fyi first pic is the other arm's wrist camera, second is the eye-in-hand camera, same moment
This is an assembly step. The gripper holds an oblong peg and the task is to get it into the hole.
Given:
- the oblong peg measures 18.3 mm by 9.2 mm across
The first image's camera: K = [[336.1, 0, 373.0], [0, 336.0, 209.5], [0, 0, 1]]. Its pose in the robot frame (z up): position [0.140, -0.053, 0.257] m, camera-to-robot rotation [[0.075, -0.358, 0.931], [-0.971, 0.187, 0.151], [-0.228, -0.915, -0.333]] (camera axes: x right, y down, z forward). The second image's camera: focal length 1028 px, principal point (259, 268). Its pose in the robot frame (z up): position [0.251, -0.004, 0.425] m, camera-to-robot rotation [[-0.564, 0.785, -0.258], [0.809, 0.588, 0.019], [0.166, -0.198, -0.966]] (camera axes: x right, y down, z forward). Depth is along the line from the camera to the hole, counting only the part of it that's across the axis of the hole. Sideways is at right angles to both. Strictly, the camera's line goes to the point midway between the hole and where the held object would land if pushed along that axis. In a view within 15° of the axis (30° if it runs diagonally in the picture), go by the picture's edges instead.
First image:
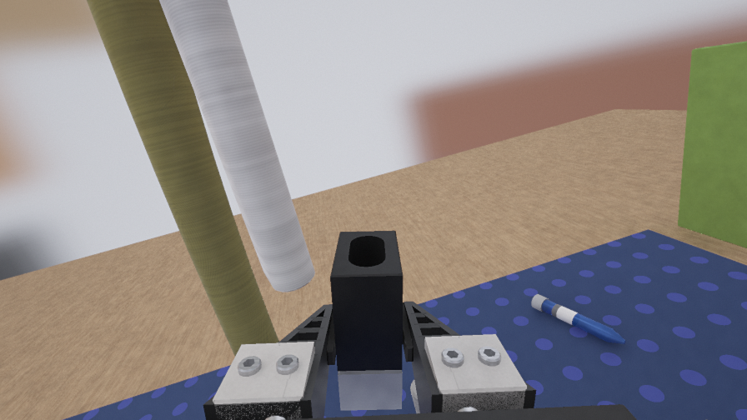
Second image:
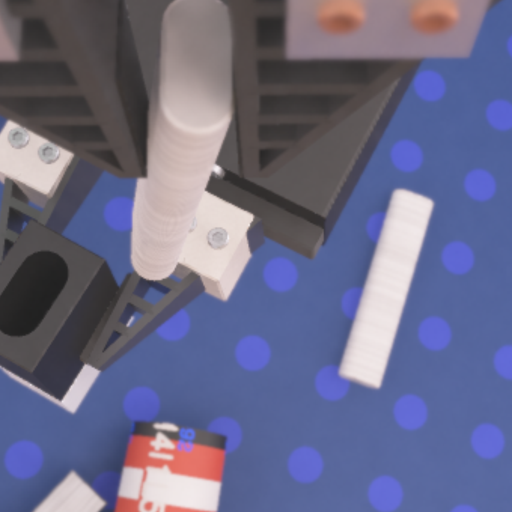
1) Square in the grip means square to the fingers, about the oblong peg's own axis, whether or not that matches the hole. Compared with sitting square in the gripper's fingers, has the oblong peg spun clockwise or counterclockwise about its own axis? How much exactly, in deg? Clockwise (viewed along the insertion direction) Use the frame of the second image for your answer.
0°

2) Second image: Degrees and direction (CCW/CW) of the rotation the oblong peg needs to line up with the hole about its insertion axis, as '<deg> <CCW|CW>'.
30 CW

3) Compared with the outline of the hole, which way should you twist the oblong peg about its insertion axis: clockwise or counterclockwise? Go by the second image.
Twist it clockwise.

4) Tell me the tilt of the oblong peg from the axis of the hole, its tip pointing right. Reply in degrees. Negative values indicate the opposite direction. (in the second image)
-6

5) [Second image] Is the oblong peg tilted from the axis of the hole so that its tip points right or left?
Left

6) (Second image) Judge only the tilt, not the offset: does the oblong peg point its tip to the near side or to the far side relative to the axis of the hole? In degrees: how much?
Far side, 9°

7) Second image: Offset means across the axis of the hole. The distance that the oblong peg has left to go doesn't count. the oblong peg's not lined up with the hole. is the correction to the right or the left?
to the left

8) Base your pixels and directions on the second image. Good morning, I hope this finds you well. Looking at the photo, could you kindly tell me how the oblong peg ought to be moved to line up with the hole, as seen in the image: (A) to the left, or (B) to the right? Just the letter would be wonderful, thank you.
A
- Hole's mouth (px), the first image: (367, 249)
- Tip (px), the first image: (288, 272)
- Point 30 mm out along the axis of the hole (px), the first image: (363, 146)
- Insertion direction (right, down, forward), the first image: [0.02, 0.94, 0.35]
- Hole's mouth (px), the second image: (30, 293)
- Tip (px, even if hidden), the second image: (154, 236)
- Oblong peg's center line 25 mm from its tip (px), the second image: (163, 202)
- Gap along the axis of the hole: 5.7 mm
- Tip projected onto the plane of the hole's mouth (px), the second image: (157, 246)
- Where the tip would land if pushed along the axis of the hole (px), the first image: (291, 294)
